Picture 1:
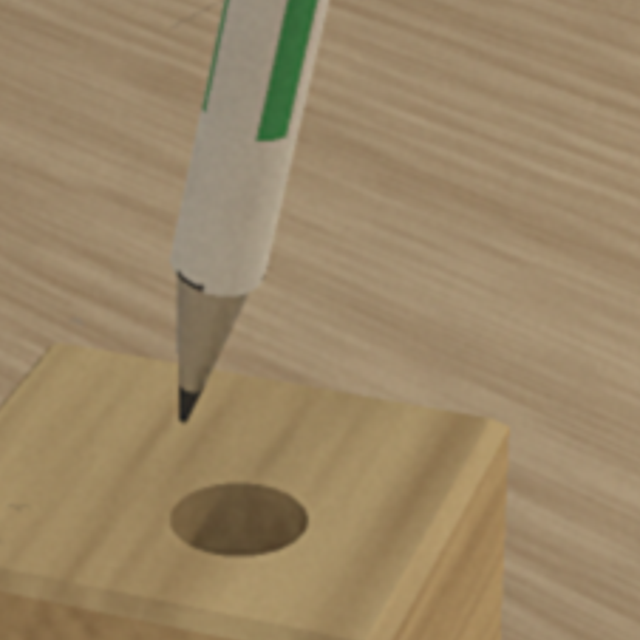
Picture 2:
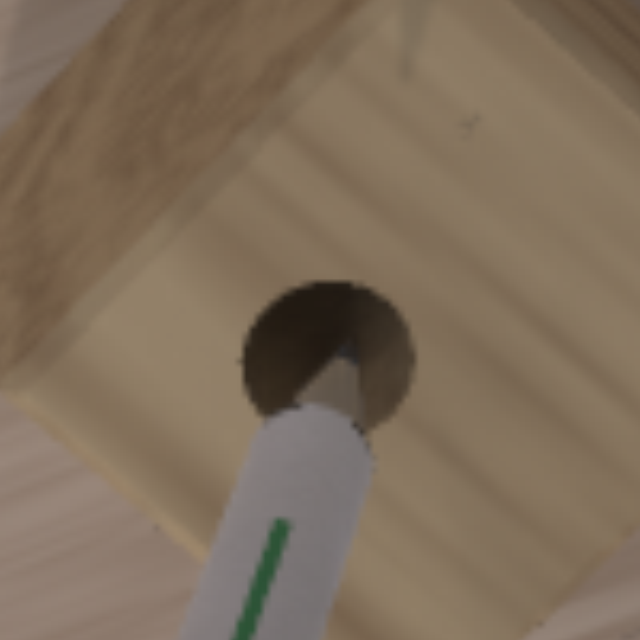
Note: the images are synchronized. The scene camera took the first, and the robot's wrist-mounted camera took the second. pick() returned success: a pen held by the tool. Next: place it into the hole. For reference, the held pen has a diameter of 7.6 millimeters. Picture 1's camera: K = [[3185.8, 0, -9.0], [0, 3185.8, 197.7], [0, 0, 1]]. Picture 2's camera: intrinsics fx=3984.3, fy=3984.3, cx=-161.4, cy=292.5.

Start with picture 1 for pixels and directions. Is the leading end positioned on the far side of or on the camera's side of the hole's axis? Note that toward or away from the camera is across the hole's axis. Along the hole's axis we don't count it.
Camera's side
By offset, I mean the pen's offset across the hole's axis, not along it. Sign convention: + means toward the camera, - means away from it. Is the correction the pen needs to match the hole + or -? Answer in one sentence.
The correction is -.
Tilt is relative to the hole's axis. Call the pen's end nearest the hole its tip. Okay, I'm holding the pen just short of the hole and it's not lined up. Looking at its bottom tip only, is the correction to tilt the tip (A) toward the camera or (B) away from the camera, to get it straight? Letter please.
A
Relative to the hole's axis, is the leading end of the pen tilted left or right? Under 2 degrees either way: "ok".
Left
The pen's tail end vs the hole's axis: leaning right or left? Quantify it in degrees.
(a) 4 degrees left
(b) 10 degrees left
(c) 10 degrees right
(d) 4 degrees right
c
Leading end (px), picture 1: (183, 420)
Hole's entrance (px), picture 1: (238, 519)
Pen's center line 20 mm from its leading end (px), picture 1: (224, 232)
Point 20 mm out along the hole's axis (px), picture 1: (238, 310)
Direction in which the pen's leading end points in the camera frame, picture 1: [-0.13, 0.78, 0.61]
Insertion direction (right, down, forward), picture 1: [0.04, 0.90, 0.44]
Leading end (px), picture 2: (350, 348)
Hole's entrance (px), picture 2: (328, 362)
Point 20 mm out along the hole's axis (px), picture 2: (361, 471)
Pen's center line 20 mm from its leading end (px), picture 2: (303, 484)
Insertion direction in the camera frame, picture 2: [0.01, -0.33, 0.95]
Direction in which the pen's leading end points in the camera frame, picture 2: [0.25, -0.40, 0.88]
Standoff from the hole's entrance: 10.7 mm
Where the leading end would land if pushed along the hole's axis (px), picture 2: (332, 294)
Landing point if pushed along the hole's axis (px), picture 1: (184, 529)
